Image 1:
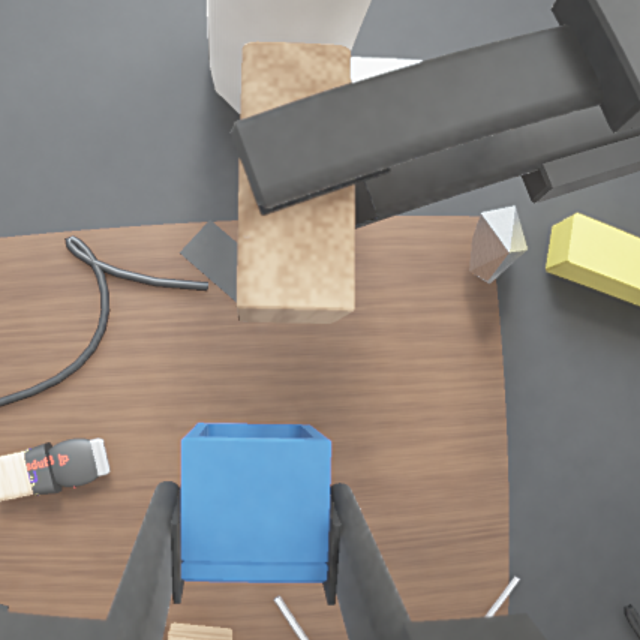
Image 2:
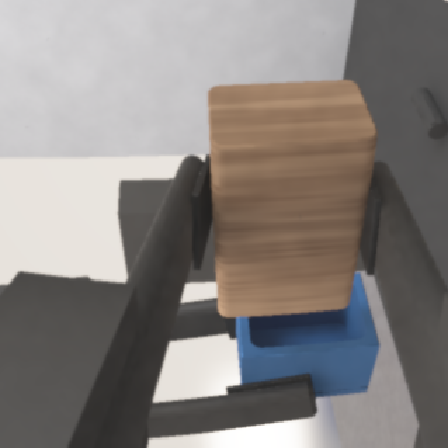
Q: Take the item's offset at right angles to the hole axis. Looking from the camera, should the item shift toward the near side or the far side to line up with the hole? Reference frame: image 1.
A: Far side
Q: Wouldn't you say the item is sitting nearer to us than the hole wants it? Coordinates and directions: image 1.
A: Yes
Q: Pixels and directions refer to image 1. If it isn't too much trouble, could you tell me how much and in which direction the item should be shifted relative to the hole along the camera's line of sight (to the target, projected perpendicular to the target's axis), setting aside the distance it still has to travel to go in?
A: 8 mm away from the camera
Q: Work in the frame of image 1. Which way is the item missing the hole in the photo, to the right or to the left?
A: It's missing it to the right.
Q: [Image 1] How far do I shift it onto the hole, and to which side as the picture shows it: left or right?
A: 7 mm to the left
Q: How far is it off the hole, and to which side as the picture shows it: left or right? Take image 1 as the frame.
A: 7 mm to the right
